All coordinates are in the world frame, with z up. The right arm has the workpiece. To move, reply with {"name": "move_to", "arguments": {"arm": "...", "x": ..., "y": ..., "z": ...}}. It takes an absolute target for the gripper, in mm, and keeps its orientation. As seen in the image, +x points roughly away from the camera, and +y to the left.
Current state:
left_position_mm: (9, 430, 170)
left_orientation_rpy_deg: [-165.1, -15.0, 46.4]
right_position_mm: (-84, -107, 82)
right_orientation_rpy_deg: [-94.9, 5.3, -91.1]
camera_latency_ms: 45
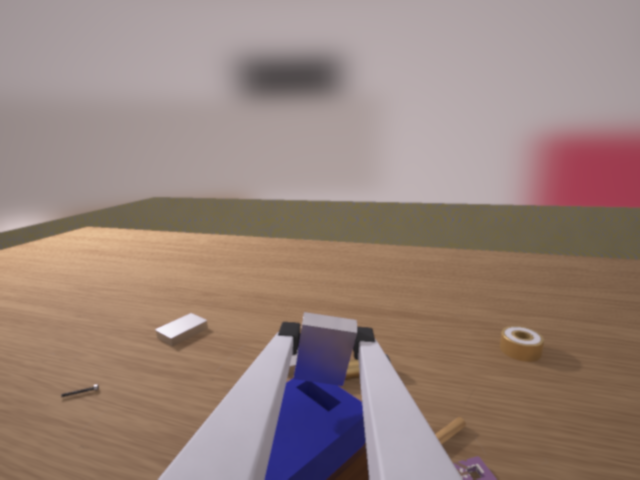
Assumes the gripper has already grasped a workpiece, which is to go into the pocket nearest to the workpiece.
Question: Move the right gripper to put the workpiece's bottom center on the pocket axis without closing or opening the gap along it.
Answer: {"name": "move_to", "arguments": {"arm": "right", "x": -82, "y": -106, "z": 82}}
